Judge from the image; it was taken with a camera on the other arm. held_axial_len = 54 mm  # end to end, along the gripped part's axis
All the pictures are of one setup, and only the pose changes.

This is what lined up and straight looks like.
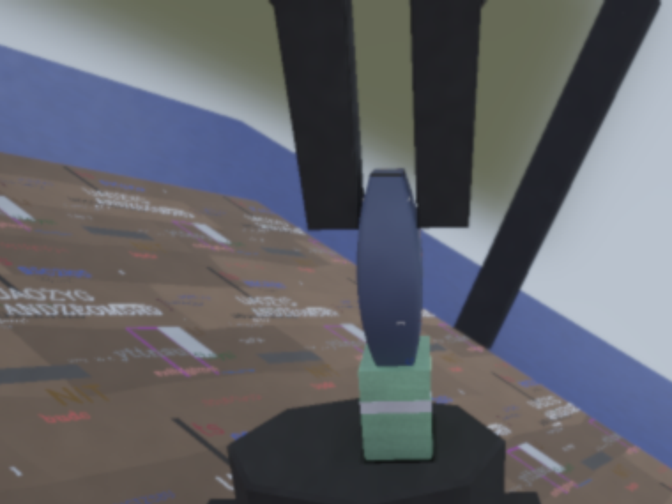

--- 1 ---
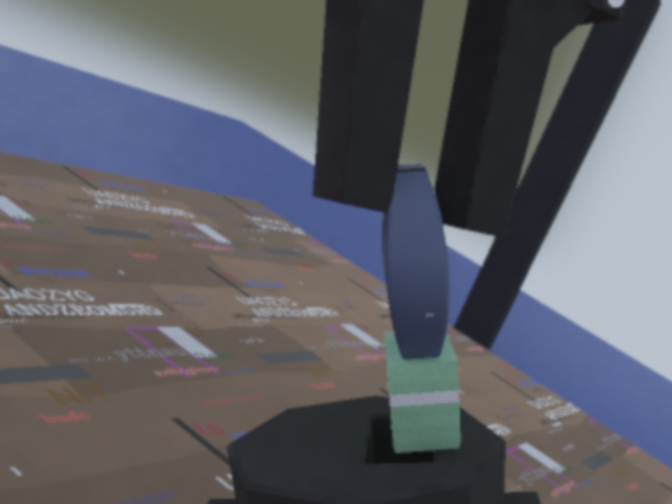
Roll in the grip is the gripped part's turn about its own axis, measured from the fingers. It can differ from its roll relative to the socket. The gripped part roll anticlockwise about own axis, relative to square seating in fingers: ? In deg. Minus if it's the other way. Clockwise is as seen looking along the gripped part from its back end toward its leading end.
-24
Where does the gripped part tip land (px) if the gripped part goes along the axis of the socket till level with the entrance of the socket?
[423, 431]

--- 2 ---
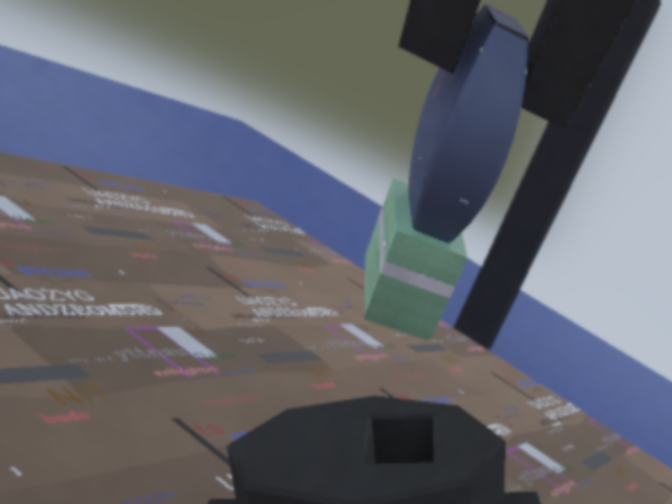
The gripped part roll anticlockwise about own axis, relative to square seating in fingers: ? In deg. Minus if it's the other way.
6
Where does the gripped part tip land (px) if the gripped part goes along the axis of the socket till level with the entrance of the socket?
[400, 428]

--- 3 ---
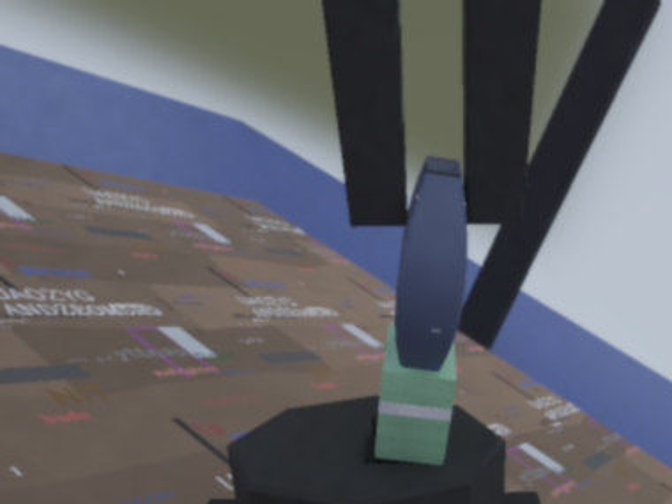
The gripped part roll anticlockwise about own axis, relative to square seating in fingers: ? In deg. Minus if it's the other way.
0
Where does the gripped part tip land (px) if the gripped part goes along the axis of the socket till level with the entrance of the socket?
[410, 442]

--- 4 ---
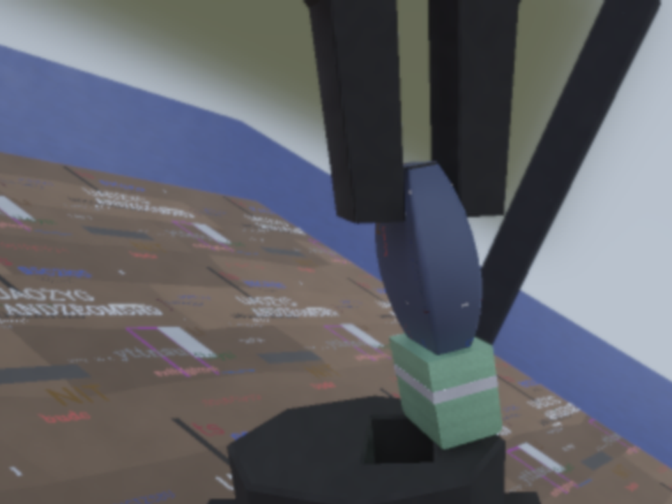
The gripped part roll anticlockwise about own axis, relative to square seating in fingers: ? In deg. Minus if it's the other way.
0
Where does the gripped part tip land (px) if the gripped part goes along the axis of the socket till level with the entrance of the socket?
[450, 430]

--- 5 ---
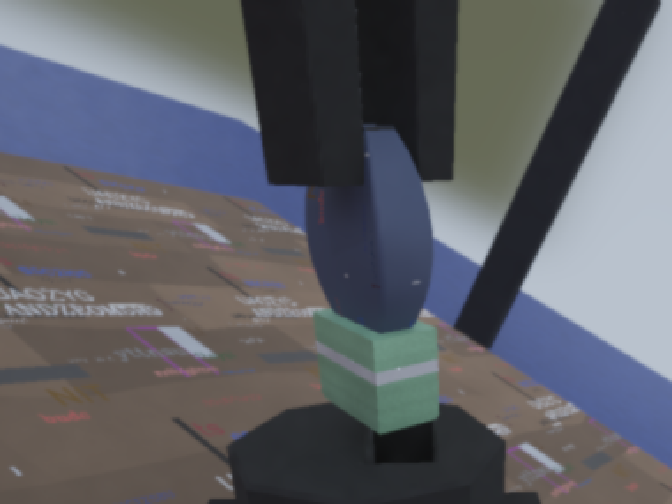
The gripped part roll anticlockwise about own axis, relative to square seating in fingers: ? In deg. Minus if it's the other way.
-14
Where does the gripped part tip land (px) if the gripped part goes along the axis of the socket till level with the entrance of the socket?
[380, 441]

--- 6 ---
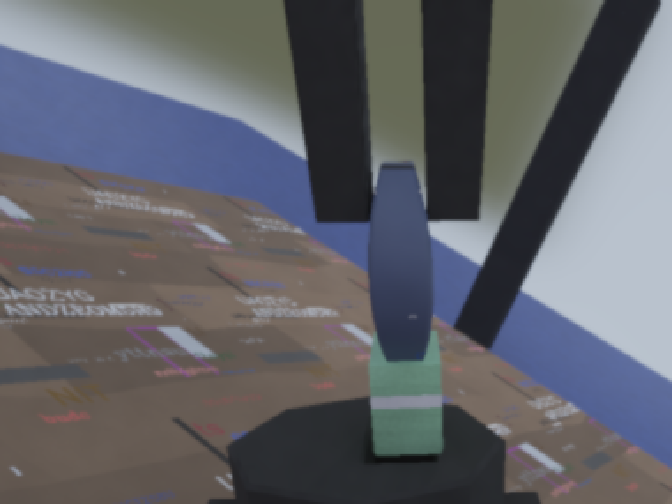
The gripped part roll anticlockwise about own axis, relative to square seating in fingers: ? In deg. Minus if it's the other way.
2
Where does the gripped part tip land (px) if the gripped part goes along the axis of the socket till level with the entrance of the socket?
[408, 437]

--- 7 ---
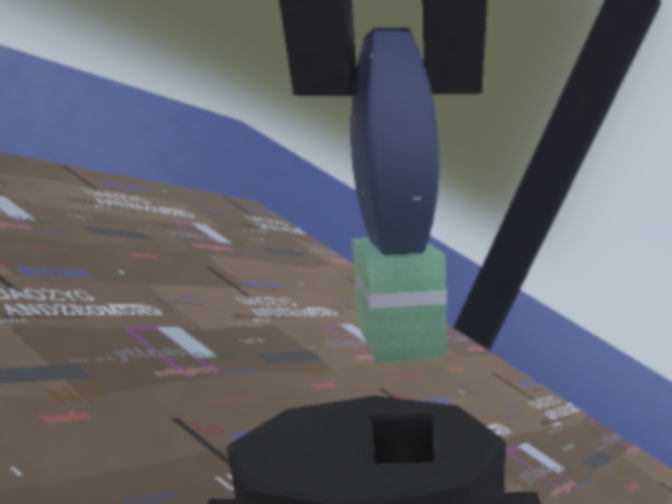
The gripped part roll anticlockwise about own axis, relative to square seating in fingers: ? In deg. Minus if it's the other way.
11
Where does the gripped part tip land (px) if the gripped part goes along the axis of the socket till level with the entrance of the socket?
[404, 441]
